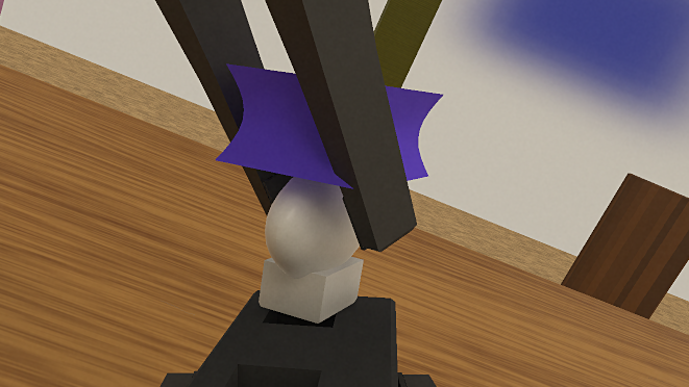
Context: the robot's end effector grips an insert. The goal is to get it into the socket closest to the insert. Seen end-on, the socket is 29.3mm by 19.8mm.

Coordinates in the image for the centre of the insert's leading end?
(309, 304)
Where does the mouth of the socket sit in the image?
(303, 310)
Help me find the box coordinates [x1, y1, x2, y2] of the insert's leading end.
[260, 287, 354, 323]
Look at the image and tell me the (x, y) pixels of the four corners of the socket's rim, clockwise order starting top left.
(277, 296), (339, 300), (332, 327), (262, 322)
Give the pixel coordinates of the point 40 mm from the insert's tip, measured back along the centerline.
(329, 173)
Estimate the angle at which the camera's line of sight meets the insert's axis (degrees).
72°
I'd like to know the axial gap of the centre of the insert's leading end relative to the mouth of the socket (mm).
1 mm
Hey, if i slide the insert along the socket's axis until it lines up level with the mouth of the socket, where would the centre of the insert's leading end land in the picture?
(308, 309)
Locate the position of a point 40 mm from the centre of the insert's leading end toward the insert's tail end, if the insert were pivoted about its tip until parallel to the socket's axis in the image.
(313, 171)
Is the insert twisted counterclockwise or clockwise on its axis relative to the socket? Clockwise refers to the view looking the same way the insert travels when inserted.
Clockwise
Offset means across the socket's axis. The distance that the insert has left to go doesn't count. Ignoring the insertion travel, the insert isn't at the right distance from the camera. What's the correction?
Bring it closer to the camera.
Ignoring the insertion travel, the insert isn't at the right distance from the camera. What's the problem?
It's too far from the camera.
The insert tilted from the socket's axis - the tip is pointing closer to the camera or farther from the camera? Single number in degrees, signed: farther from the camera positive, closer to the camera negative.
+2
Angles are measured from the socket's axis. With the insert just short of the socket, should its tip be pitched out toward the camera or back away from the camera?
Out toward the camera
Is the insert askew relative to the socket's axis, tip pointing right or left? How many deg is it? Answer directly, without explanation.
Left, 7°
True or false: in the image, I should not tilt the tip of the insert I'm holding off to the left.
True
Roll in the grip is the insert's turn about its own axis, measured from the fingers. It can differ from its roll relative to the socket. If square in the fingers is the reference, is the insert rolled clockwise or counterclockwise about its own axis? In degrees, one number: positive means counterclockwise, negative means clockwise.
+32
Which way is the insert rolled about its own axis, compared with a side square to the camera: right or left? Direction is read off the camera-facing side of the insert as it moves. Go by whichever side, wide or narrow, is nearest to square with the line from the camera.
Left
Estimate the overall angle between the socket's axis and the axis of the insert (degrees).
7°
